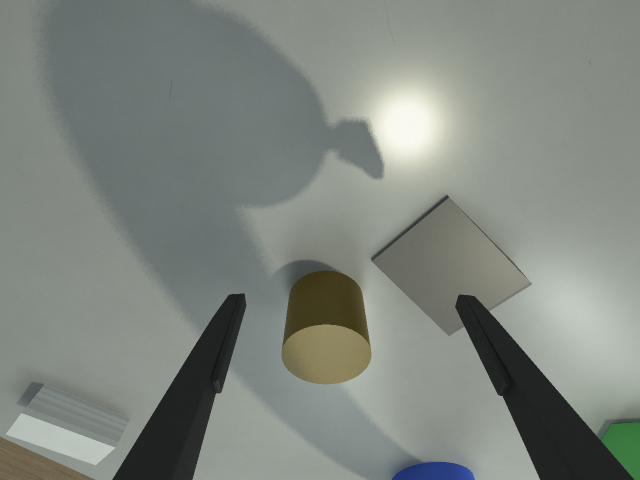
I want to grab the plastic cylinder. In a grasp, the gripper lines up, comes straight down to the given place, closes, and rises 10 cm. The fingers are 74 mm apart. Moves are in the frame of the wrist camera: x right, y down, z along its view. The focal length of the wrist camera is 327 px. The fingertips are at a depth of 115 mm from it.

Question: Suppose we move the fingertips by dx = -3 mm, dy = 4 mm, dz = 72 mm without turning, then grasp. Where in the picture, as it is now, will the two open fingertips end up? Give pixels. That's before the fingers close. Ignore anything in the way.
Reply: [269, 282] and [399, 283]

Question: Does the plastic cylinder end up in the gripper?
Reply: No
